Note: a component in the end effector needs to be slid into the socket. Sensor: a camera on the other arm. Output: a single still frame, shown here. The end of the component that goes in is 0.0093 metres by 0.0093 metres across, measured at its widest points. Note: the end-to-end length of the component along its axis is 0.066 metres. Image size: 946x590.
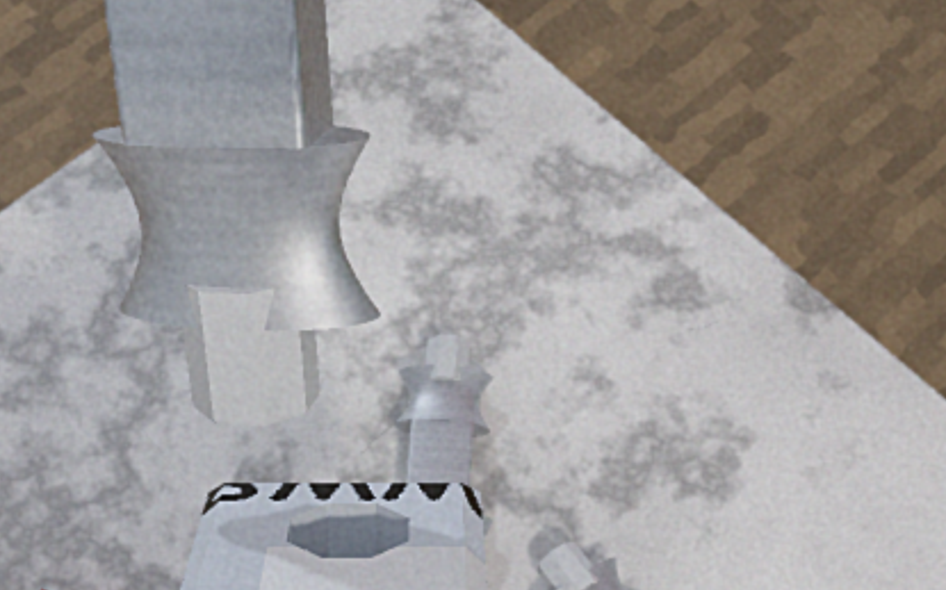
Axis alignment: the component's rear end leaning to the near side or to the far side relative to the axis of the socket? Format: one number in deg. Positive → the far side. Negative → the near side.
0
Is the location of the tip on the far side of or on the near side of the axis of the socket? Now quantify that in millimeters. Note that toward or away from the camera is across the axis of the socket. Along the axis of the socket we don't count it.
2.8 mm to the far side
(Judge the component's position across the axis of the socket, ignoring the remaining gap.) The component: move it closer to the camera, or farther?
Closer
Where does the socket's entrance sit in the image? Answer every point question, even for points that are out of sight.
x=348, y=529
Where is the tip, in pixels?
x=257, y=403
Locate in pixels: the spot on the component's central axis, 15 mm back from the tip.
x=237, y=213
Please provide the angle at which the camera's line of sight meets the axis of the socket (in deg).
63
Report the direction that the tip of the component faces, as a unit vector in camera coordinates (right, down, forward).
[0.04, 0.85, 0.52]
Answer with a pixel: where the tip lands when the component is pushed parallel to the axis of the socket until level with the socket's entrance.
x=264, y=517
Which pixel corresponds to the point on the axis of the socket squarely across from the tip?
x=345, y=413
